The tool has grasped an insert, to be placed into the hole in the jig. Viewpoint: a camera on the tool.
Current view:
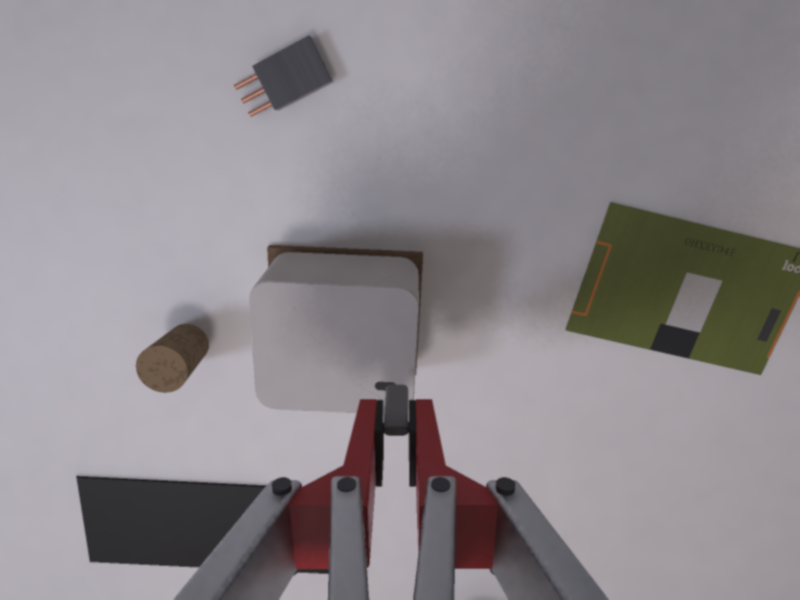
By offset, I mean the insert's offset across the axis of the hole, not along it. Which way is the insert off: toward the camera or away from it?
Toward the camera, 5 mm.
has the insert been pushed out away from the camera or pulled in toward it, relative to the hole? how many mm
pulled in toward the camera, 5 mm
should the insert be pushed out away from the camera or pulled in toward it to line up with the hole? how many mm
pushed out away from the camera, 5 mm
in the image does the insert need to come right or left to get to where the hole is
left
